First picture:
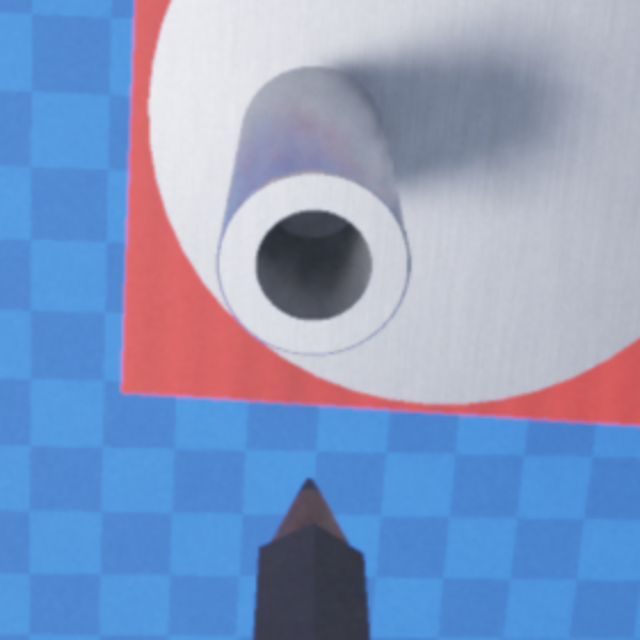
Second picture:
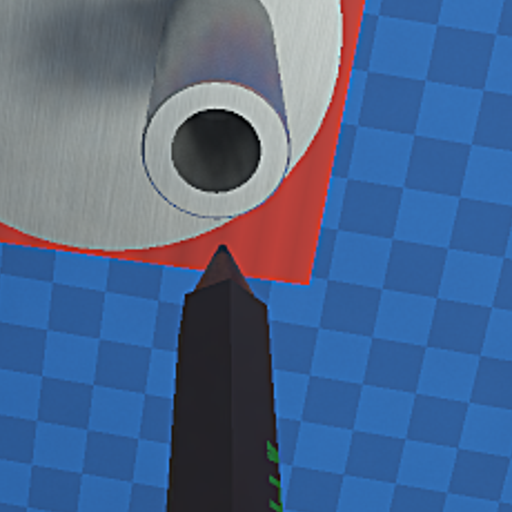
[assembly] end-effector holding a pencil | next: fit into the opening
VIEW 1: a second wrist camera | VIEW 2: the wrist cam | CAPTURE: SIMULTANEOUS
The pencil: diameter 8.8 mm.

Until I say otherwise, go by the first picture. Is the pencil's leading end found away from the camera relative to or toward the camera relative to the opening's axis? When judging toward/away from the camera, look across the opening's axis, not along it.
Away
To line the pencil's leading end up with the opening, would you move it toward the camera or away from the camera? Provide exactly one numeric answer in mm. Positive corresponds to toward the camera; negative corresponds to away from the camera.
+5
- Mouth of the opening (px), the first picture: [313, 265]
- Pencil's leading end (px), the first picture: [309, 482]
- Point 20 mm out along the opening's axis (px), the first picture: [314, 331]
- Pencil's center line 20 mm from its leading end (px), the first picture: [309, 611]
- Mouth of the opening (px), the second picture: [216, 151]
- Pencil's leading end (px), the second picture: [222, 247]
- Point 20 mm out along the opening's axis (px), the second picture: [215, 209]
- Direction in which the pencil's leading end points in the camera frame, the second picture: [0.00, -0.31, 0.95]
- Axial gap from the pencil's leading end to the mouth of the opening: 41 mm
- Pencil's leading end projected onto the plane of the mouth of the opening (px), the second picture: [222, 116]
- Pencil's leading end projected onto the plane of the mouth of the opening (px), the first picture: [309, 311]
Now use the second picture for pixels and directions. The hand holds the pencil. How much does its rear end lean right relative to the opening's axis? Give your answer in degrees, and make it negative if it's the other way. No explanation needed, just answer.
0
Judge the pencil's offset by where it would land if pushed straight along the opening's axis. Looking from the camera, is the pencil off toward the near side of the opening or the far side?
Near side
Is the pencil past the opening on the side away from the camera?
No
